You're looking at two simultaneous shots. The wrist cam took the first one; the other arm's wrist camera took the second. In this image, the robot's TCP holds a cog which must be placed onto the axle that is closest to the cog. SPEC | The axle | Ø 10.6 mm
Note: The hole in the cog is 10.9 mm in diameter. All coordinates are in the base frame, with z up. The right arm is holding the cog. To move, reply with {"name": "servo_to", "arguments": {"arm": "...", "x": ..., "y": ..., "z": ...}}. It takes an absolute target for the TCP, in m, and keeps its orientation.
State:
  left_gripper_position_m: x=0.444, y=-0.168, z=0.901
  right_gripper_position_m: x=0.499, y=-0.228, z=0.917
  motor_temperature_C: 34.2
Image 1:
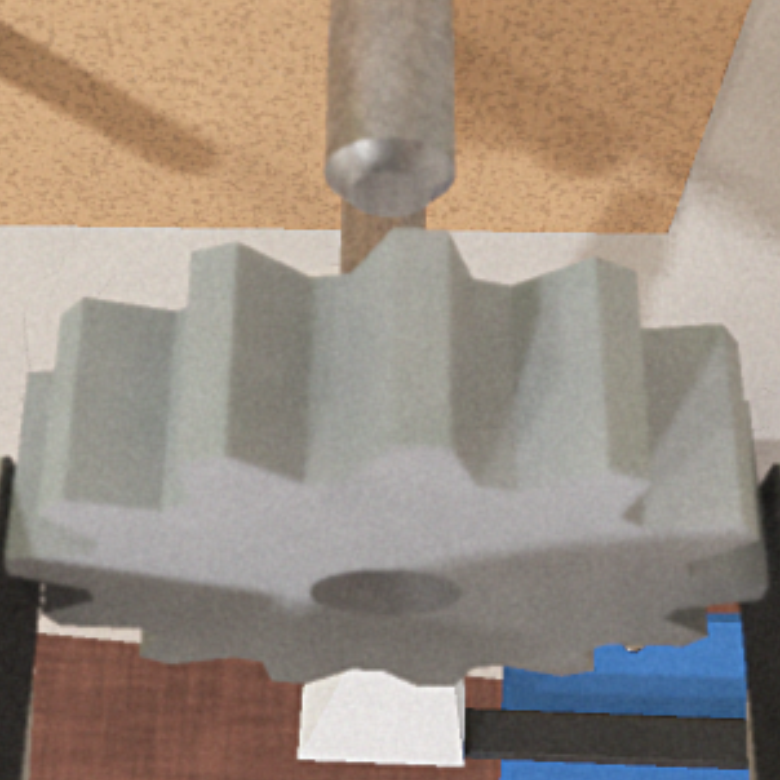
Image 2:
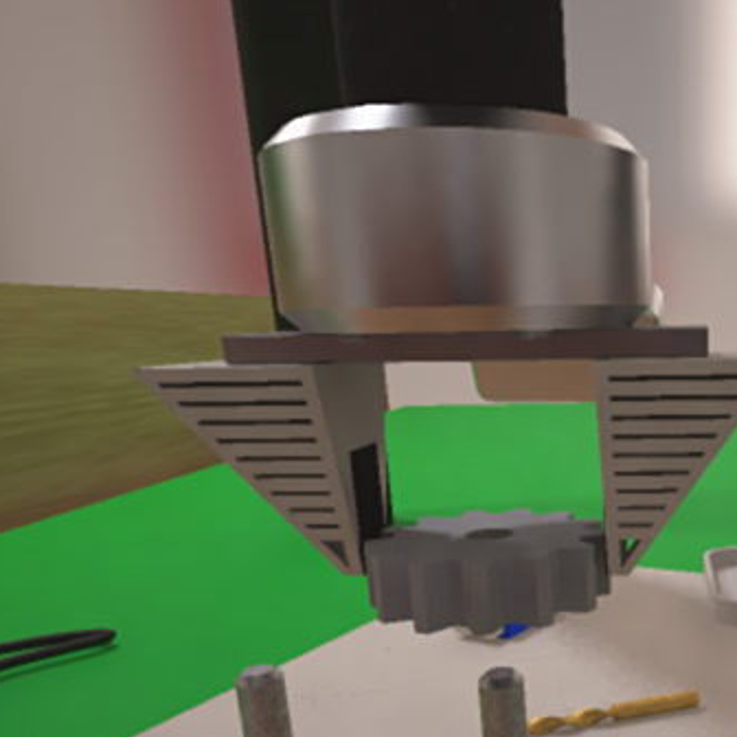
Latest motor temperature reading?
34.2 C

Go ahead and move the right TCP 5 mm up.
{"name": "servo_to", "arguments": {"arm": "right", "x": 0.499, "y": -0.228, "z": 0.922}}
